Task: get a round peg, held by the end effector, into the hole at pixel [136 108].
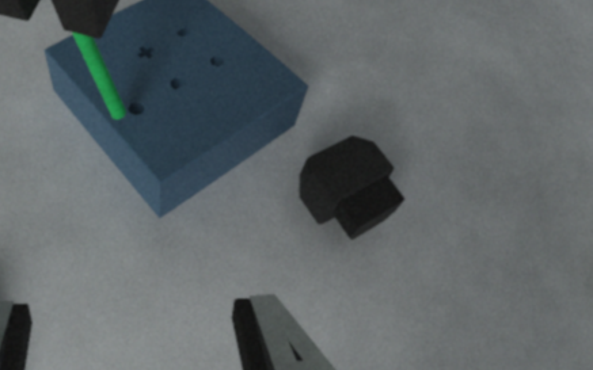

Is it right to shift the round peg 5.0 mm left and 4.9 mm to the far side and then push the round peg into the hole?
No. That move goes the wrong way. Swing the round peg's tail end 14° right and 8° to the near side, pivoting on its tip. Move the round peg 5.0 mm right and 4.9 mm to the far side. Then guide it straight in.
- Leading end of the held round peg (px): [119, 114]
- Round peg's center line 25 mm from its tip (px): [89, 50]
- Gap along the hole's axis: 3.7 mm
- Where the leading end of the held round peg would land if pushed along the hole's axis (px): [120, 122]
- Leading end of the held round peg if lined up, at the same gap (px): [136, 100]
